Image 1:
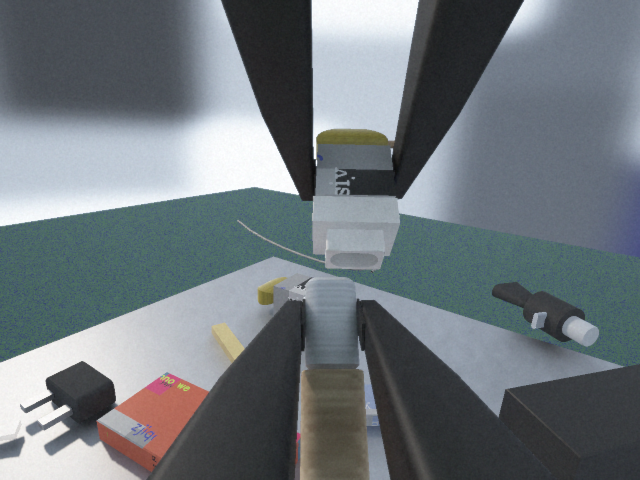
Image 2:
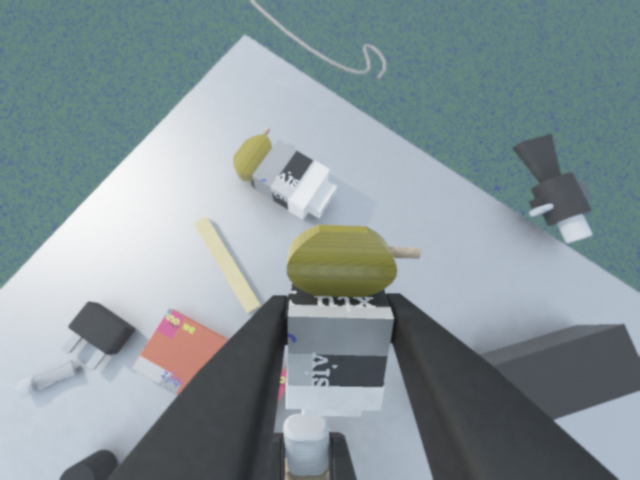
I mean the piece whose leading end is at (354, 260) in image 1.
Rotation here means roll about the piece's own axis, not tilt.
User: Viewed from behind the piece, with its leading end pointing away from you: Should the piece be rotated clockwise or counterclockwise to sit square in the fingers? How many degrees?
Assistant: 0°
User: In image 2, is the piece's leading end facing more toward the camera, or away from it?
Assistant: away
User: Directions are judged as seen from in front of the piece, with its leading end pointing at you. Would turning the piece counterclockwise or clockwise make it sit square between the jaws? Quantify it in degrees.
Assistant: 0°
